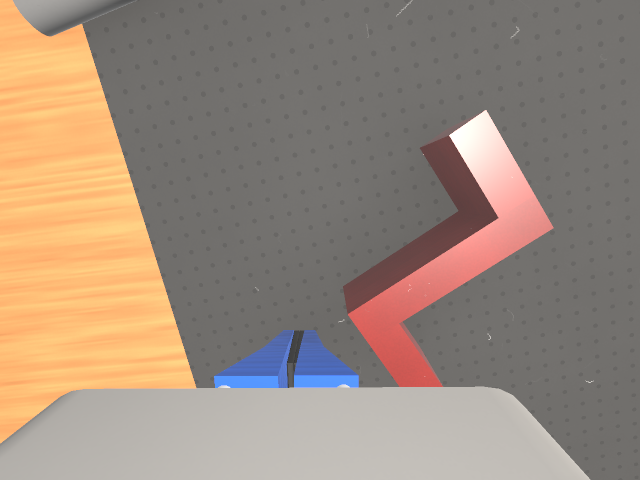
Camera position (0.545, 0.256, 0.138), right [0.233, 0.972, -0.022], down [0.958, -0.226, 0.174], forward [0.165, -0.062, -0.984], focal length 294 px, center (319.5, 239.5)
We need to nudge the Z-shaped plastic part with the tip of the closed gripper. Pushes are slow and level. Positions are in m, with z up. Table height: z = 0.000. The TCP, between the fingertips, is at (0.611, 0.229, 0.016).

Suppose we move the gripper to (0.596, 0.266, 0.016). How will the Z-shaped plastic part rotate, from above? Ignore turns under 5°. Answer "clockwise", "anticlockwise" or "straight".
straight

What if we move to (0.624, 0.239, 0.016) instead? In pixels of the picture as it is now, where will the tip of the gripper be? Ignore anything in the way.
(329, 368)

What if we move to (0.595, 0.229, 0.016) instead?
(292, 313)
